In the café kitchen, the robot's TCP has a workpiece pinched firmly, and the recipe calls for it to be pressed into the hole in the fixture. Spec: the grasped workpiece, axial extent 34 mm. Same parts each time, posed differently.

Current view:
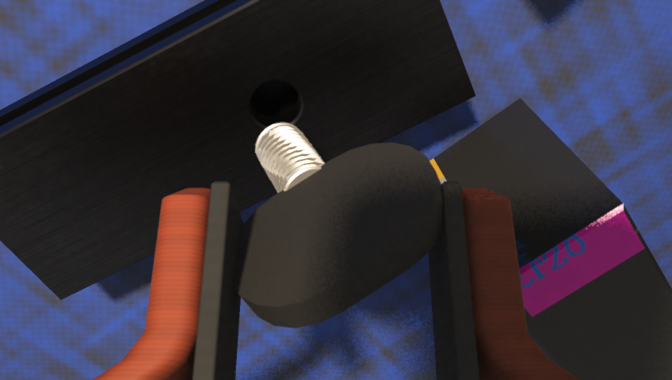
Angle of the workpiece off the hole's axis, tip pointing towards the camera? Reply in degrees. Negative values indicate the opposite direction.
+3
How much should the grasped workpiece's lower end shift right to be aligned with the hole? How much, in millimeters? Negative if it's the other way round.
+1
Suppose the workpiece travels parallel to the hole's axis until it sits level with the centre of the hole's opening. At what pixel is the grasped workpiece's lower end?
[275, 122]
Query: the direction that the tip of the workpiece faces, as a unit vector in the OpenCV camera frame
[-0.37, -0.51, 0.78]
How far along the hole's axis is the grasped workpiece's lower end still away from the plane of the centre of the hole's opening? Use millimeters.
8 mm

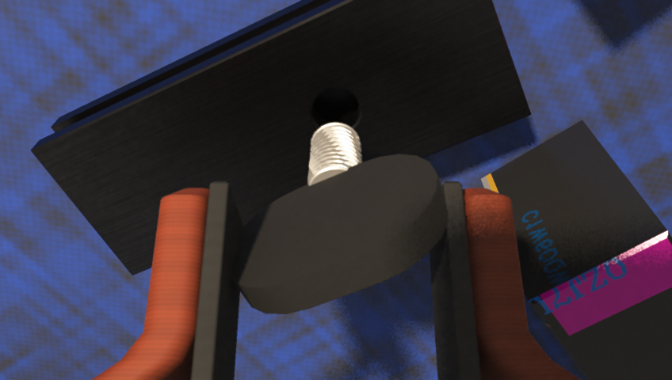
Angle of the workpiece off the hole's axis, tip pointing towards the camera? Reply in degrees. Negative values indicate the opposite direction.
0
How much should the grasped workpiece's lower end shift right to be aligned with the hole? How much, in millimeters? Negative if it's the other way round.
0
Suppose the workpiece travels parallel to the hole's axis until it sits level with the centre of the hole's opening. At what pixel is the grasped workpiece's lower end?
[335, 111]
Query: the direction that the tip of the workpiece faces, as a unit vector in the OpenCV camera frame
[0.00, -0.52, 0.86]
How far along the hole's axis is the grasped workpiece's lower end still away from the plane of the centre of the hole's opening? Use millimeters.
12 mm

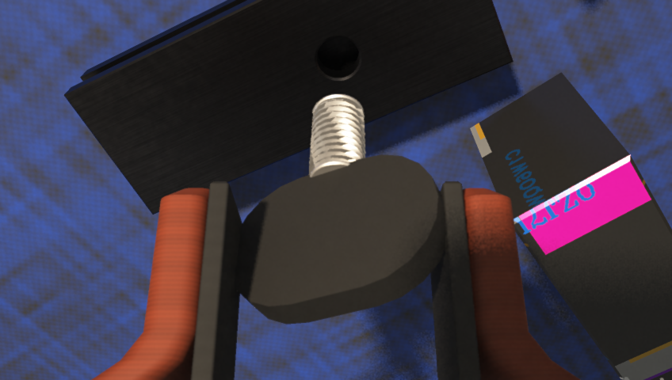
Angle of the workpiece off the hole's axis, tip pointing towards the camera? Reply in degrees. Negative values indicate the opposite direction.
+17
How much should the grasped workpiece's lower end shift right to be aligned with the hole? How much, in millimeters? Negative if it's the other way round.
0
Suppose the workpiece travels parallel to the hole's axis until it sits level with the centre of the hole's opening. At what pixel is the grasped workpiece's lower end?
[338, 47]
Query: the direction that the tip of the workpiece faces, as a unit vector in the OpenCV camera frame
[0.02, -0.74, 0.67]
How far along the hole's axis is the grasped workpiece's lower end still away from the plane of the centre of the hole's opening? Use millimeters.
30 mm

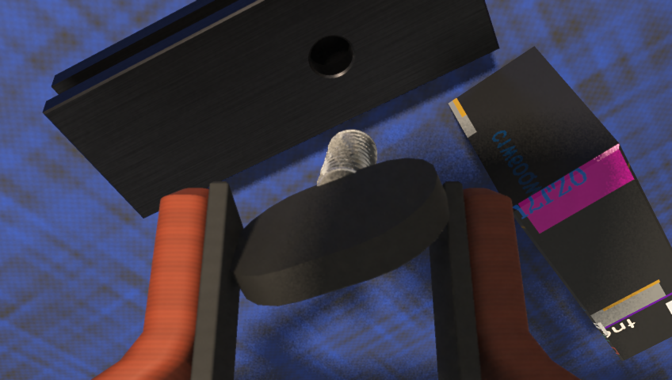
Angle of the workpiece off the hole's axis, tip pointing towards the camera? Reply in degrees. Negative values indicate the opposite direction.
-16
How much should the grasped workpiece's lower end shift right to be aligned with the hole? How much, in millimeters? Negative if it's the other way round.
+2
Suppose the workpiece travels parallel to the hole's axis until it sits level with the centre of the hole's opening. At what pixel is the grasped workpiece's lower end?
[324, 62]
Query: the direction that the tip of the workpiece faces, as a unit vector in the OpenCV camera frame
[0.11, -0.46, 0.88]
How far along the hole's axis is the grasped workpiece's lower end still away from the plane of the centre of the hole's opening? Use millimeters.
29 mm

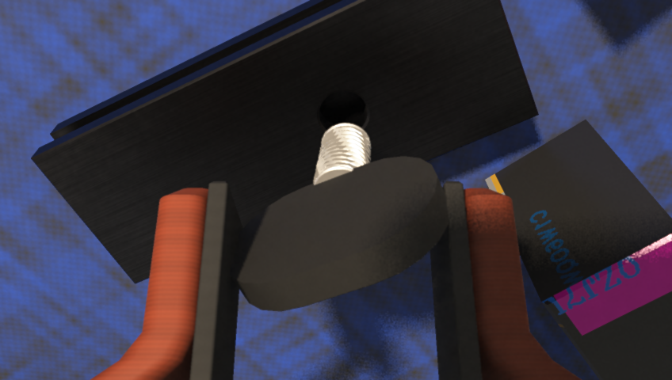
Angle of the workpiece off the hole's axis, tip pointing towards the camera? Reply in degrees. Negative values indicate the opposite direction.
-1
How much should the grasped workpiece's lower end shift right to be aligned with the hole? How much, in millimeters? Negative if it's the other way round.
0
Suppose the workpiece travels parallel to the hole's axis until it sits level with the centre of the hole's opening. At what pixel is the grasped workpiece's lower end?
[343, 115]
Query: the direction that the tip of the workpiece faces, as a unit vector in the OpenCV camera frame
[0.07, -0.51, 0.86]
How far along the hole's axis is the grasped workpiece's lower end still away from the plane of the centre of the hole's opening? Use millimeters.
11 mm

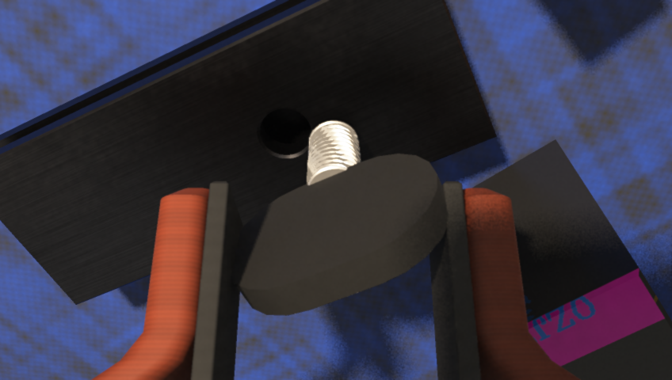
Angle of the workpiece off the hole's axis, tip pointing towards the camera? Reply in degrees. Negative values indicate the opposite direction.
+1
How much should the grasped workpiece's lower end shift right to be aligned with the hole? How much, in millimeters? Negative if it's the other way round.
-8
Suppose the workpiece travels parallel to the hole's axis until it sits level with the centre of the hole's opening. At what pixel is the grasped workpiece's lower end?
[333, 133]
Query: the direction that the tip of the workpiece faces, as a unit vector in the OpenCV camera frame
[-0.01, -0.53, 0.85]
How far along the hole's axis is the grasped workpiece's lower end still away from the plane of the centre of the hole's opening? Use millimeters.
3 mm
